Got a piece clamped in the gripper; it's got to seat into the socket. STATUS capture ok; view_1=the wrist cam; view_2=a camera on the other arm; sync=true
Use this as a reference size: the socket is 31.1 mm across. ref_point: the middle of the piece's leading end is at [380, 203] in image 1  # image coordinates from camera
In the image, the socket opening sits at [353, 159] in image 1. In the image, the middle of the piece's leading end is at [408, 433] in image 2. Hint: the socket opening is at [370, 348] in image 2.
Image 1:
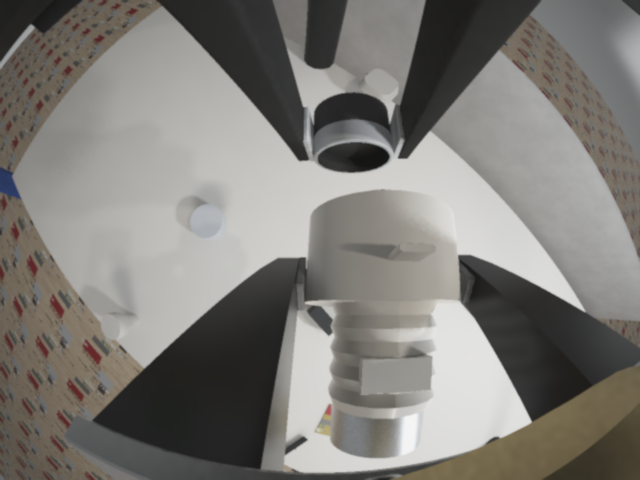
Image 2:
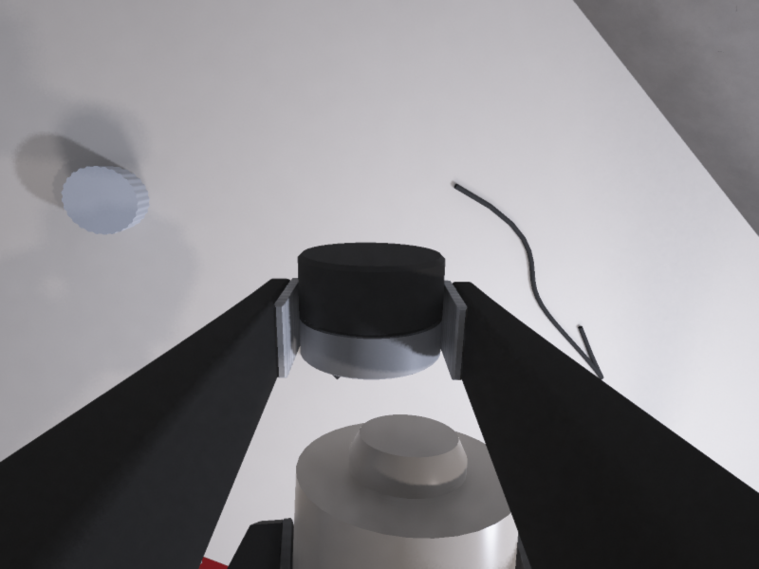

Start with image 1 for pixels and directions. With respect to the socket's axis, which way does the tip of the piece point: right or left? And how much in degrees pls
right, 1°
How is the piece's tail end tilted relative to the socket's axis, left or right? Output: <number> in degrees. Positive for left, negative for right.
1
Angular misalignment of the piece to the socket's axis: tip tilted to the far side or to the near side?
far side
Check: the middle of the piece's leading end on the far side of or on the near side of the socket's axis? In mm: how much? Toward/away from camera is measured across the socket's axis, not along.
near side, 3 mm
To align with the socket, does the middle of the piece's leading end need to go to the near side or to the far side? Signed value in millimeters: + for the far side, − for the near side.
3
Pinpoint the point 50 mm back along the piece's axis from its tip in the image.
[381, 335]
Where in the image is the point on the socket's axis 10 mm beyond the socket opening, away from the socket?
[354, 180]
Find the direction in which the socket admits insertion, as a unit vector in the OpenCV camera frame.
[-0.01, -0.99, 0.14]
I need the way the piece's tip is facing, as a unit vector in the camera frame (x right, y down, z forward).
[0.04, -0.96, 0.29]
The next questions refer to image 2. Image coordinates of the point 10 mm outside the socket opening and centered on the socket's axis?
[370, 385]
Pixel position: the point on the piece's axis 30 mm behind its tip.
[402, 546]
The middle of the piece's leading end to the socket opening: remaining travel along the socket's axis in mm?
21 mm
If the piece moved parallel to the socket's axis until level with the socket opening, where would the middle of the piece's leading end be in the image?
[411, 355]
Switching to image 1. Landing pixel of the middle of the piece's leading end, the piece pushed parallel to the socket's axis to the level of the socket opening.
[377, 155]
